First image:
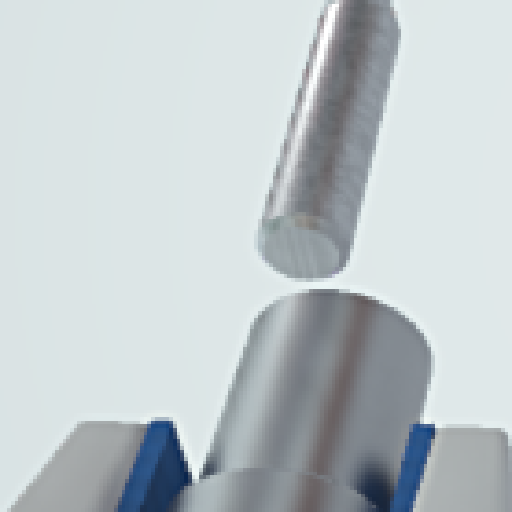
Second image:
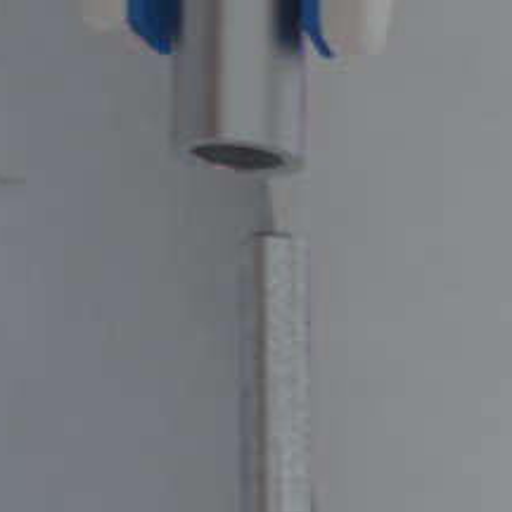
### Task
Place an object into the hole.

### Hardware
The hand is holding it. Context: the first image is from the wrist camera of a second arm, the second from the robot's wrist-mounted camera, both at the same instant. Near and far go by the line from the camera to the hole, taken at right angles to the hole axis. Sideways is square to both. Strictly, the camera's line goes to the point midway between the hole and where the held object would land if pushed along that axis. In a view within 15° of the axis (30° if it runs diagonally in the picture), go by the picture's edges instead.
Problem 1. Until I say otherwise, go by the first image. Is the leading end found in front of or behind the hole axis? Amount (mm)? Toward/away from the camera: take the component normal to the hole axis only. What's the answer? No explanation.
in front, 0.3 mm

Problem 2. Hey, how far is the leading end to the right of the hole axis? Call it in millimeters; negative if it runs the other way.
-5.9

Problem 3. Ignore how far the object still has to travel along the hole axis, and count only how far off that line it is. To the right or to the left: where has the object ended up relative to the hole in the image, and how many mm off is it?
To the left, 5.9 mm

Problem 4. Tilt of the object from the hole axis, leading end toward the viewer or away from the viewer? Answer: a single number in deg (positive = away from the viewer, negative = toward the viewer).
0.8

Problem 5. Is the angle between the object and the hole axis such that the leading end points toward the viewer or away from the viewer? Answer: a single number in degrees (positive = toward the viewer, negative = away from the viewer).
-0.8

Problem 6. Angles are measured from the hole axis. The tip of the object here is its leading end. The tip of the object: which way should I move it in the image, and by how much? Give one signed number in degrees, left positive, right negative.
2.5°

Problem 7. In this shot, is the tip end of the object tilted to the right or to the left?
It's tilted to the right.

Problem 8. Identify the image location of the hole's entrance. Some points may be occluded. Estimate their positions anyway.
(341, 354)

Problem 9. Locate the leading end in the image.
(301, 254)

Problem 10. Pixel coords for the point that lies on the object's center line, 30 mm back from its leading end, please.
(354, 50)

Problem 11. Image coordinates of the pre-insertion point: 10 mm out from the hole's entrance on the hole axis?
(364, 276)

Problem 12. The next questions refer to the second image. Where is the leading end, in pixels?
(273, 238)

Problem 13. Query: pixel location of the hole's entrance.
(238, 158)

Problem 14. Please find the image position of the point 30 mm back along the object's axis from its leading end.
(276, 487)

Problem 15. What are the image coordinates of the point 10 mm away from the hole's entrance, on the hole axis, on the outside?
(236, 240)

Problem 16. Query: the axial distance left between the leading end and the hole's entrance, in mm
10.2 mm

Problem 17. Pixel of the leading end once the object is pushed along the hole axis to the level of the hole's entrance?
(275, 153)

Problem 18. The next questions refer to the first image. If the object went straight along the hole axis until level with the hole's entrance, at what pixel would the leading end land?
(274, 334)
